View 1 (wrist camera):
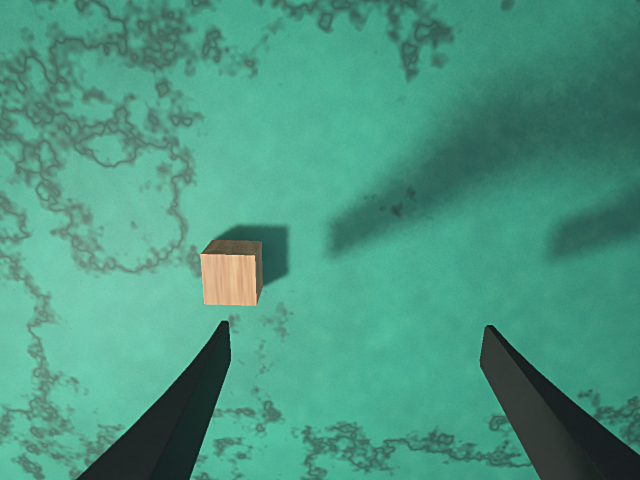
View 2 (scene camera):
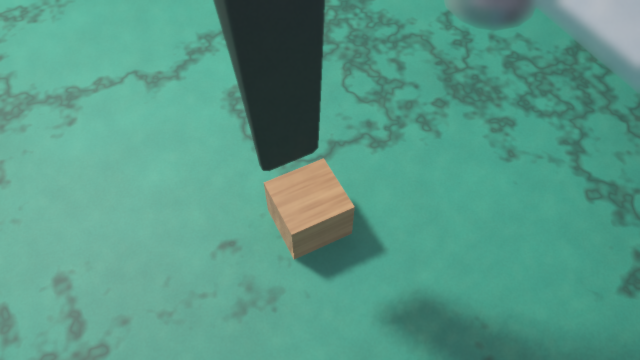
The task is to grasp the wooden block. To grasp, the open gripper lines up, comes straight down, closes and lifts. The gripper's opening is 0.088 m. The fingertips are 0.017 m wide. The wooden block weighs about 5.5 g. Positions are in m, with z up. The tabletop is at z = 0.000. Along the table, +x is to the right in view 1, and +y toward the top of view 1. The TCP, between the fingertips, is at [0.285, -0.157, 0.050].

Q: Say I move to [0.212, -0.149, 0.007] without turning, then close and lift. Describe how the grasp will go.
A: It's held firmly, and lifts cleanly.

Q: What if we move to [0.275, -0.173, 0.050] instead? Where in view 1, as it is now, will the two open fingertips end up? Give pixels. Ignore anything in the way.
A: [205, 377] and [448, 382]

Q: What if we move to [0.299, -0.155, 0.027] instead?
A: [277, 303] and [497, 307]

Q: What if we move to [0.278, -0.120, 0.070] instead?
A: [178, 262] and [498, 267]

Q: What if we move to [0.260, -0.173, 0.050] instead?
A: [163, 377] and [405, 382]

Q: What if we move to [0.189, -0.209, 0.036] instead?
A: [21, 426] and [226, 430]

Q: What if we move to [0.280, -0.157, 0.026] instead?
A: [229, 307] and [448, 311]

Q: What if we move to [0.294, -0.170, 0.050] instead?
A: [256, 370] and [502, 375]
